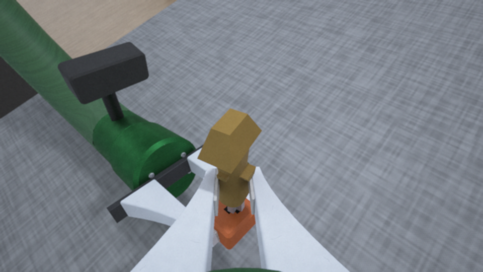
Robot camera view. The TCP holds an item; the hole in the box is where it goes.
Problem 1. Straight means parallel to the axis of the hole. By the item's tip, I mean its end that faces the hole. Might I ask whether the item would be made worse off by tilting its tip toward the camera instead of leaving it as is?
No
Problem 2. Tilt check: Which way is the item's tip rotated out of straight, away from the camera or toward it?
The tip is rotated 2° away from the camera.
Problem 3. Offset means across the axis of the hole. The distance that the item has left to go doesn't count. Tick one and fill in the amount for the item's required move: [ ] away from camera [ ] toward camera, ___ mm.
Away from camera, 1 mm
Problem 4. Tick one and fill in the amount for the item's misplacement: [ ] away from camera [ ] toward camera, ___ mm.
Toward camera, 1 mm
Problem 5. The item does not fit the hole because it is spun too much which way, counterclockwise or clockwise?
counterclockwise
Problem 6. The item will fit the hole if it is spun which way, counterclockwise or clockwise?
clockwise
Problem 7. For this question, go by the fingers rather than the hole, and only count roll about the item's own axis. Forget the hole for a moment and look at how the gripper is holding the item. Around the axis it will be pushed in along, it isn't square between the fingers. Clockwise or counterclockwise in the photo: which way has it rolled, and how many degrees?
clockwise, 32 degrees
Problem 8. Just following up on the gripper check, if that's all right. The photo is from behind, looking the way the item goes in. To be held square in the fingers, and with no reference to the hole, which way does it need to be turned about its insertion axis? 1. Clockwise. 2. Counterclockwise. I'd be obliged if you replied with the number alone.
2
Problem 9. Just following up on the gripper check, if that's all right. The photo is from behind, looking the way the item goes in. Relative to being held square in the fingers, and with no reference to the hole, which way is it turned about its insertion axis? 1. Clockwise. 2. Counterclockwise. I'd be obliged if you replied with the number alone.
1
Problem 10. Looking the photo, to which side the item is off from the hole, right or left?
Right
